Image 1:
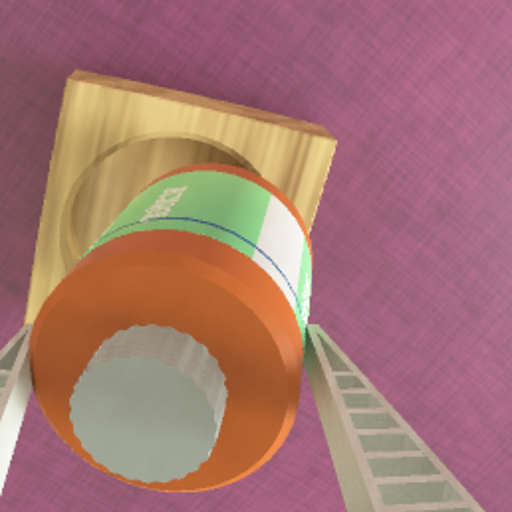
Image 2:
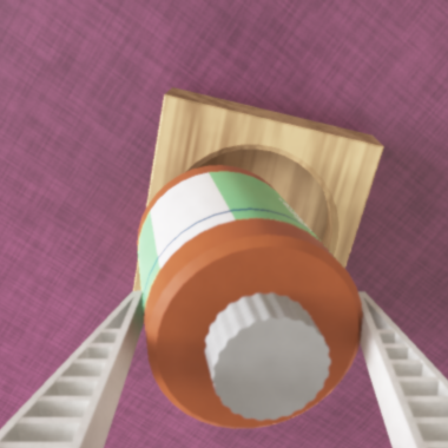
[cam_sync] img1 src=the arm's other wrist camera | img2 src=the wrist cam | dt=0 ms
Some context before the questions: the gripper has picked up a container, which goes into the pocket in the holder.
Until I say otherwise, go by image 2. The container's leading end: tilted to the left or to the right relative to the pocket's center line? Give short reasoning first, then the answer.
Leading end at (216, 240)
50 mm back along its center line: (244, 305)
If it were straight, that would be at (206, 306)
The difference has a component of 38.1 px to the right
At about 3.77 px/mm, that's 38.1 / 3.77 = 10.1 mm
Its back end leans asin(10.1 / 50) = 12° that way, so its leading end points to the left
Final answer: left

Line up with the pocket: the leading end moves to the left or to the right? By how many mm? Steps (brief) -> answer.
Leading end at (216, 240), pocket at (251, 232)
Gap along the axis ≈ 10.3 mm
Pushed straight in, it lands at (217, 230)
Its miss has a component of 33.4 px to the left
Scale that way ≈ 2.79 px/mm
Offset = 33.4 / 2.79 = 12.0 mm
Final answer: right, 12.0 mm
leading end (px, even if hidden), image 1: (214, 256)
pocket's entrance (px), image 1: (170, 240)
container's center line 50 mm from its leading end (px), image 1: (178, 339)
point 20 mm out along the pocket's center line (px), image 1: (170, 267)
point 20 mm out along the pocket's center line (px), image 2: (251, 253)
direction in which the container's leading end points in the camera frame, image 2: [-0.22, -0.41, 0.89]
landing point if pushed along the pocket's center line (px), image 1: (212, 243)
